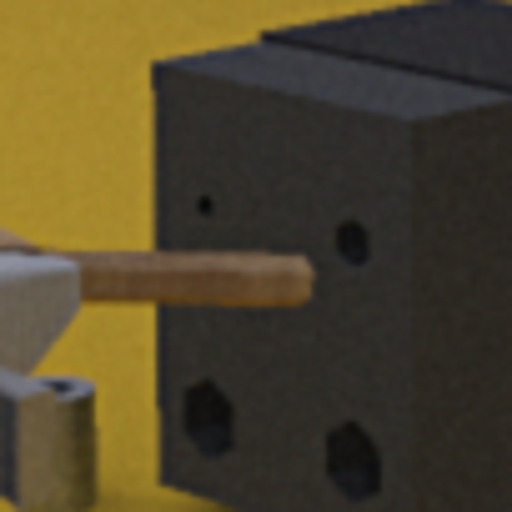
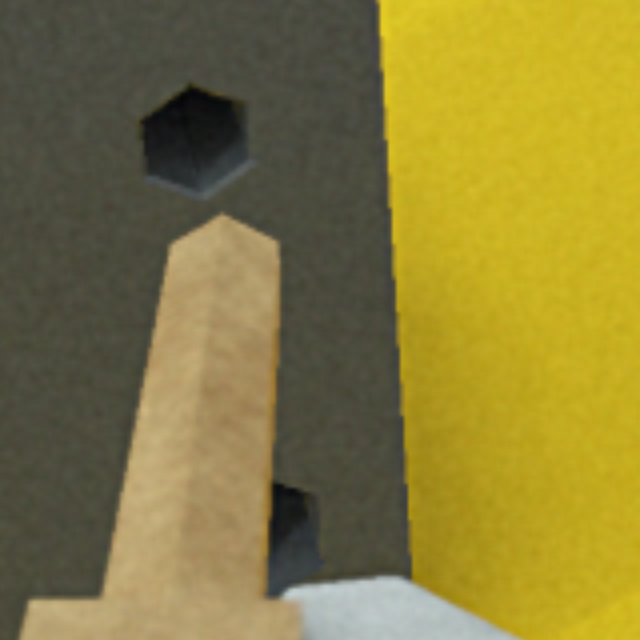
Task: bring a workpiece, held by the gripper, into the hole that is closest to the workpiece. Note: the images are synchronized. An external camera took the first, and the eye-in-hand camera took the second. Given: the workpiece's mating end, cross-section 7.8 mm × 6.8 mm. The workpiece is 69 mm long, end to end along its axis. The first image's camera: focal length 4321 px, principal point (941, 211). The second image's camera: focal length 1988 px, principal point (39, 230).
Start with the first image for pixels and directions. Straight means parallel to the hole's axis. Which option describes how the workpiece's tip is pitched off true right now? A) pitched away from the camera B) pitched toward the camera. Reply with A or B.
B
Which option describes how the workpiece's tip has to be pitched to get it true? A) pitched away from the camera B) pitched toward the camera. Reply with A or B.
A
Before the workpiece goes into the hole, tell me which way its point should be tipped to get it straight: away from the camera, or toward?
Away
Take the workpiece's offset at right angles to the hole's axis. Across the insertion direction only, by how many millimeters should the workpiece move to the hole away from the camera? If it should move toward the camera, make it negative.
-1.2 mm
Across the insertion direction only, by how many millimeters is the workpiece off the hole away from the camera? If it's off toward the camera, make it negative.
+1.2 mm
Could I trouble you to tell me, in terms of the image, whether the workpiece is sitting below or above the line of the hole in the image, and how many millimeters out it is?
Below, 3.6 mm
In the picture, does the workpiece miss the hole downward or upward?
It misses downward in the picture.
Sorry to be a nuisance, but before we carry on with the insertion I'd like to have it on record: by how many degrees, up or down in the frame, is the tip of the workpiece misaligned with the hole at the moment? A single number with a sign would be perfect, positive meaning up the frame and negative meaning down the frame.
-12°
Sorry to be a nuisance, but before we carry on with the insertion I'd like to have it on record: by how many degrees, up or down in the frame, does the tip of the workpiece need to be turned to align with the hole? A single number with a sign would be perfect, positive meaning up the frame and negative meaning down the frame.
+12°
